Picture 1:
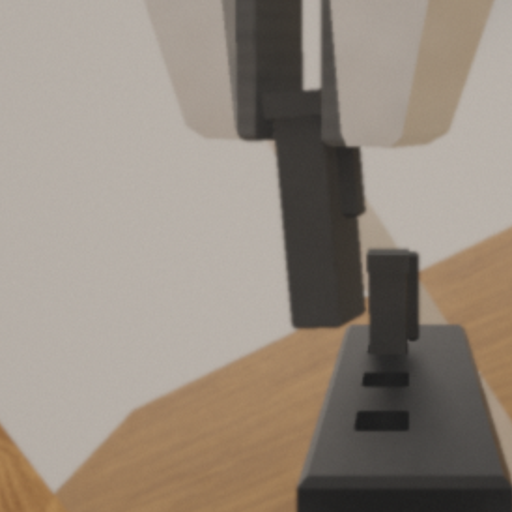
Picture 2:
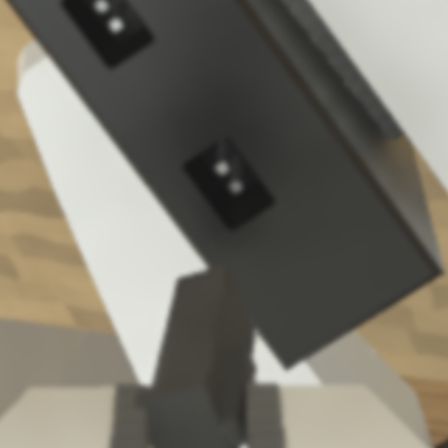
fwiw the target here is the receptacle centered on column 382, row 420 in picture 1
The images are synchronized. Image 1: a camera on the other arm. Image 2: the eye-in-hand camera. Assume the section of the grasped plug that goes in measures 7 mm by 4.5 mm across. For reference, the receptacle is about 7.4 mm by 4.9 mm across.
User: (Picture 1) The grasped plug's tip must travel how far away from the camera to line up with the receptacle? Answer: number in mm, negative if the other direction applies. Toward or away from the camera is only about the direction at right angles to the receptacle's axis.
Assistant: 4.5
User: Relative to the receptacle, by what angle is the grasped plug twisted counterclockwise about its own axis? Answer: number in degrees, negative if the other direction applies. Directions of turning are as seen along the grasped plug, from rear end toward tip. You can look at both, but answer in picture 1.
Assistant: -16
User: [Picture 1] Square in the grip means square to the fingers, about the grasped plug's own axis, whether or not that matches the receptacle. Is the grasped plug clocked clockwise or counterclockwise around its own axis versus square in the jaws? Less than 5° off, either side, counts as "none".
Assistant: Counterclockwise
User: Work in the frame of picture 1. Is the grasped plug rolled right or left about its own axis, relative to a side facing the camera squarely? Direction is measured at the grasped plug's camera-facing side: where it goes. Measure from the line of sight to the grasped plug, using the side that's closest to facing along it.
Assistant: Left
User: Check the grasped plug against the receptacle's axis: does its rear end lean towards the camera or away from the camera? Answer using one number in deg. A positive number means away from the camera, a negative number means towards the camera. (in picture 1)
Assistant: 0
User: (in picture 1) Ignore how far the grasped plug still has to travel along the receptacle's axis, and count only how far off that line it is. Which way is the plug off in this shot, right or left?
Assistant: It's off to the left.
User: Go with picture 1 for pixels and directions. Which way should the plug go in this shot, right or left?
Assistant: It should go right.
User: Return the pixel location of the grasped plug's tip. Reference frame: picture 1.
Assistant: (330, 321)
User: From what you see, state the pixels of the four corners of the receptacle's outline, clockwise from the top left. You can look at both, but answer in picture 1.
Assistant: (356, 410), (409, 410), (409, 431), (353, 431)
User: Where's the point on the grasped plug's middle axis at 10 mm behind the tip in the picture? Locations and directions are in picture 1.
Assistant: (319, 203)
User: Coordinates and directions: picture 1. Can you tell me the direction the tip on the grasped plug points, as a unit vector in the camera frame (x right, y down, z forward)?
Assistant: [0.08, 0.99, 0.08]
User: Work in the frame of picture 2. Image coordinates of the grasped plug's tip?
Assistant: (216, 307)
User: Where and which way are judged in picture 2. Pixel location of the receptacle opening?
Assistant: (229, 184)
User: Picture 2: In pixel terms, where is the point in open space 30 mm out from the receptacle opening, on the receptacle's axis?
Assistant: (222, 358)
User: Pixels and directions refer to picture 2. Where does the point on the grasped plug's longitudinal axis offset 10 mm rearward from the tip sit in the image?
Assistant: (203, 375)
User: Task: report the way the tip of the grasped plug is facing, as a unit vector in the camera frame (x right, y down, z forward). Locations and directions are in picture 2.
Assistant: [0.10, -0.28, 0.95]
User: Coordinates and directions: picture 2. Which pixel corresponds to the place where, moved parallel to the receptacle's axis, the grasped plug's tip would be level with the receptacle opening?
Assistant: (219, 255)
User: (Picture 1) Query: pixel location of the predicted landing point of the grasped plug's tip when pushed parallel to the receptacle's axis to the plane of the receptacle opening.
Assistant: (330, 434)
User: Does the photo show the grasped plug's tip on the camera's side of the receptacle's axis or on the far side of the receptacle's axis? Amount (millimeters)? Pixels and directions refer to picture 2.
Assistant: 6.4 mm to the far side
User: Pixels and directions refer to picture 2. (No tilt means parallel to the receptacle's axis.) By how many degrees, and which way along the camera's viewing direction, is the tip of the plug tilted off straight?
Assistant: 3° toward the camera
